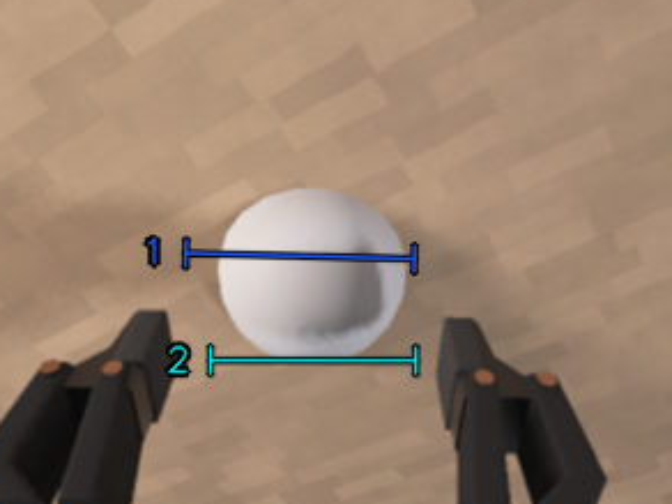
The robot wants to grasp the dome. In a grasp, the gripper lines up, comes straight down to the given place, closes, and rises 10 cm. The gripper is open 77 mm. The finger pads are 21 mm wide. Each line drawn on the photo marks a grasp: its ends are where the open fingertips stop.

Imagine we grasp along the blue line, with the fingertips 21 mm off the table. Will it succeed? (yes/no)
no
